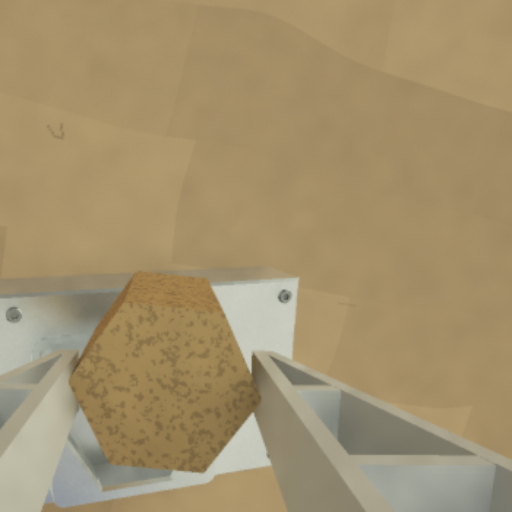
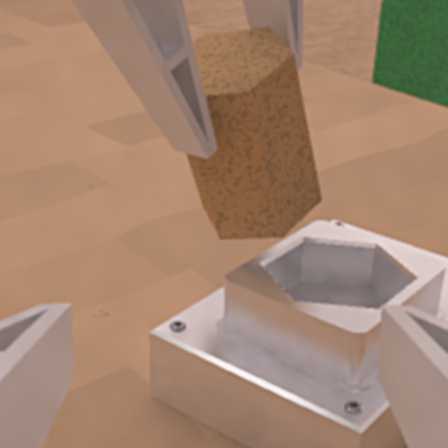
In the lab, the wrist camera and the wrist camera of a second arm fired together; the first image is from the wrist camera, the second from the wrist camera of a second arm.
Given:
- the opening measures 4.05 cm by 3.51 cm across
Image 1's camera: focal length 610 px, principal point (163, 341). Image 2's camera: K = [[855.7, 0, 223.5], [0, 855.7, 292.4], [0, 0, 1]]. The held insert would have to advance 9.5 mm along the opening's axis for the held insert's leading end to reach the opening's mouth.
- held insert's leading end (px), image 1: (165, 334)
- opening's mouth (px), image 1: (138, 427)
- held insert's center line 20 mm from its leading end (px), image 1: (165, 354)
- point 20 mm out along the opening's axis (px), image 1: (161, 460)
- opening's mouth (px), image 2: (338, 270)
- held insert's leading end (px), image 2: (261, 203)
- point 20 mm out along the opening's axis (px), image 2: (345, 202)
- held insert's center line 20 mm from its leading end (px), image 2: (246, 145)
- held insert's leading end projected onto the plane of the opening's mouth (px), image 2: (259, 233)
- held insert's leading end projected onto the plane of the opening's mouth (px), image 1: (153, 324)
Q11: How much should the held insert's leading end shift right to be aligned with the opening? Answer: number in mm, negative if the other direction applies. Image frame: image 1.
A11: -4.7
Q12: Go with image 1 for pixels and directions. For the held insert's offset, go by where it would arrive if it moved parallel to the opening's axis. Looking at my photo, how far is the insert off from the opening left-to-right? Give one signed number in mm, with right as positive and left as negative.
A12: +4.7 mm
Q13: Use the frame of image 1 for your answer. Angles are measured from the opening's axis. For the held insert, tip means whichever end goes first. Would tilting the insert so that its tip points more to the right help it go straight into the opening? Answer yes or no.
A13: no
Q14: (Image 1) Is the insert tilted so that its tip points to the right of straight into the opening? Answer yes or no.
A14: yes
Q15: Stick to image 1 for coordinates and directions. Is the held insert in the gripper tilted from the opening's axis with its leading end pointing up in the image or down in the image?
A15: down
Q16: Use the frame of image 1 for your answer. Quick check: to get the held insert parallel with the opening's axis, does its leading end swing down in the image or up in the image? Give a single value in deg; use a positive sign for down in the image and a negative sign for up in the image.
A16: -4.0
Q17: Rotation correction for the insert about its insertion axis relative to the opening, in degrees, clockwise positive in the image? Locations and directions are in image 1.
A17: -5.5
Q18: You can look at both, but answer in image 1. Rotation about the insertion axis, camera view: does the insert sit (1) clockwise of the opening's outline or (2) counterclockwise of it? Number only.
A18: 1
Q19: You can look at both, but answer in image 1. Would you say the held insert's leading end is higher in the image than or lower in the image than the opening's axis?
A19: higher
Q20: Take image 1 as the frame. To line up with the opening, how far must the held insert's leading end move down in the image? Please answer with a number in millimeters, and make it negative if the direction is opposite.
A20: +29.1
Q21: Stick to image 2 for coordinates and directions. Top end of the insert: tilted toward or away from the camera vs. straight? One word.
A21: toward
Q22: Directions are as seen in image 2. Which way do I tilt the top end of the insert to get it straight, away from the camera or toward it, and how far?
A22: Away from the camera, 15.1 degrees
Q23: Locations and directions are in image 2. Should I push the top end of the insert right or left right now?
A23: Right
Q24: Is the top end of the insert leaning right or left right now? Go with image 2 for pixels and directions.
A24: Left
